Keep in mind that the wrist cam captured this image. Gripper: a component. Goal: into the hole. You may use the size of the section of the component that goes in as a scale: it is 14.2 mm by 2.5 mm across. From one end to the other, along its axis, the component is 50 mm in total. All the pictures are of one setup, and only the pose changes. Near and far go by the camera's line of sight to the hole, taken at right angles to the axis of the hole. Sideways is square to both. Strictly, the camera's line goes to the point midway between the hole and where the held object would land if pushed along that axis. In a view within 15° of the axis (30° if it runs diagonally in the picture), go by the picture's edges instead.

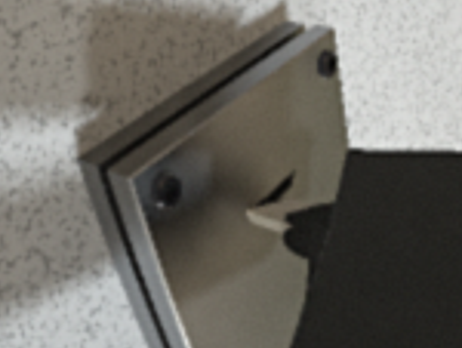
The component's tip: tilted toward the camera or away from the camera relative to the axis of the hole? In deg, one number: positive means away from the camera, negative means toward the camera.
0.9
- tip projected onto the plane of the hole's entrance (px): (266, 210)
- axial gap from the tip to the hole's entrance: 0.3 mm

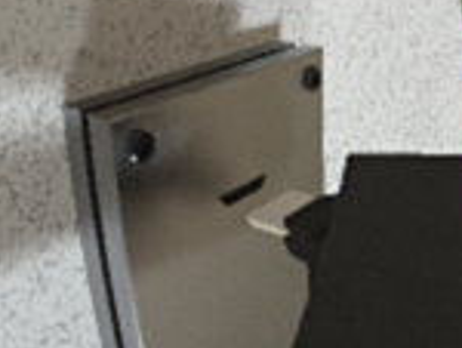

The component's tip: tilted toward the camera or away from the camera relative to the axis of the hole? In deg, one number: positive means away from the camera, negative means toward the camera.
0.1
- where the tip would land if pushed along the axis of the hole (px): (238, 198)
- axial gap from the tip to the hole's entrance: 7.2 mm

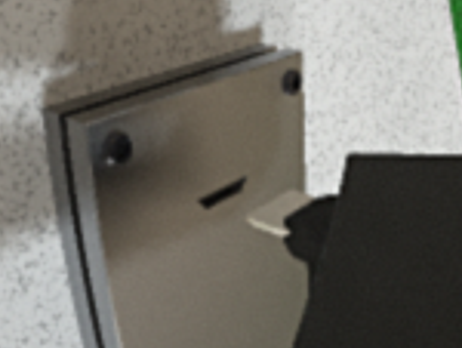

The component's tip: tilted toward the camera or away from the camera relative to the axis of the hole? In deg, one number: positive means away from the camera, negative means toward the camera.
0.0
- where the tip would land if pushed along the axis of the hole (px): (223, 193)
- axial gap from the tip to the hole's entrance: 10.9 mm

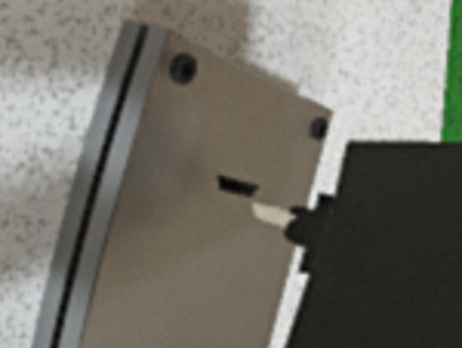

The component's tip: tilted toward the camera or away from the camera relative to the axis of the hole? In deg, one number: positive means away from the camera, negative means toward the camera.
4.2
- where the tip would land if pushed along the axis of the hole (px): (227, 198)
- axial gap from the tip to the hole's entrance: 11.5 mm

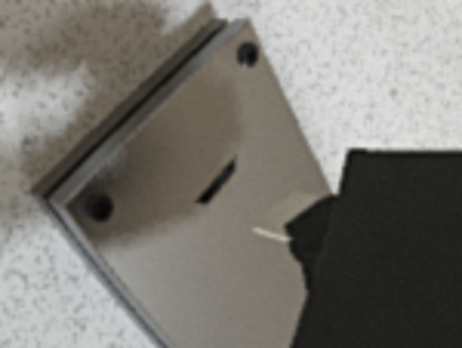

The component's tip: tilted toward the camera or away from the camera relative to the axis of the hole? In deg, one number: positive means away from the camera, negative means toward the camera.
-1.5
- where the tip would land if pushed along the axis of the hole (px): (202, 194)
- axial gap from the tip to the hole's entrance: 19.9 mm

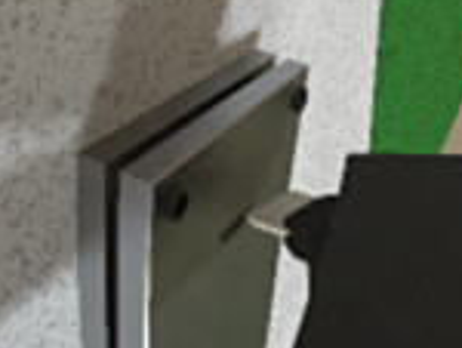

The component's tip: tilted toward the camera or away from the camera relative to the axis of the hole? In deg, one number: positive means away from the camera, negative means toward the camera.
18.4
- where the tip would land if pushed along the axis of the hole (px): (253, 203)
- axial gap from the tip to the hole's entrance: 3.1 mm

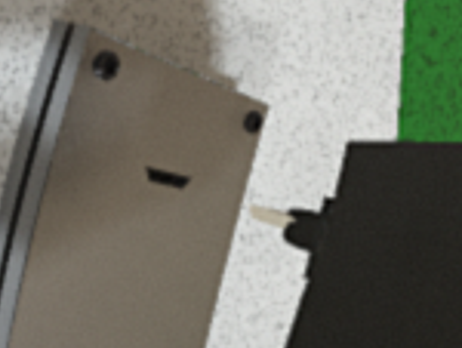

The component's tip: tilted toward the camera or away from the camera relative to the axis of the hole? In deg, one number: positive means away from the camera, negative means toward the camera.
0.0
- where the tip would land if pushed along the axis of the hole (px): (167, 179)
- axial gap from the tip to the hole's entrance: 26.7 mm

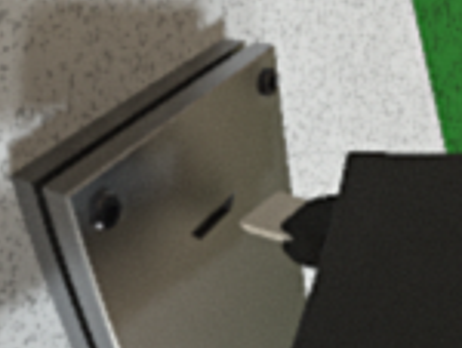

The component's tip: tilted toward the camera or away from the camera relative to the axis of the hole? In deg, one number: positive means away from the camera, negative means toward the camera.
-1.3
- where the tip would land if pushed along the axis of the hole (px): (229, 205)
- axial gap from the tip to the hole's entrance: 6.3 mm
